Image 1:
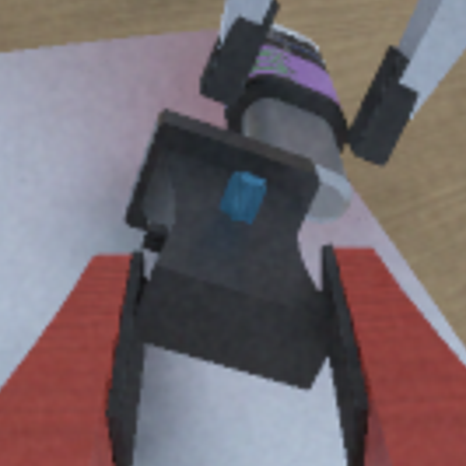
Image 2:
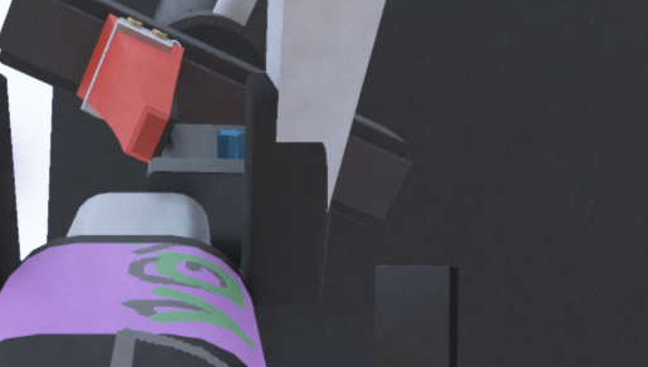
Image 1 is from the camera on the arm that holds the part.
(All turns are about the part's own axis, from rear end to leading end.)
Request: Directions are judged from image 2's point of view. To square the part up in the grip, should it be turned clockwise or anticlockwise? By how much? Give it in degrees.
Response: 23 deg clockwise
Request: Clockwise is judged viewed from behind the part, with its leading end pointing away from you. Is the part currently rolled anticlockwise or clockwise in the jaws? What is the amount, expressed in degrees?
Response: 23 deg clockwise
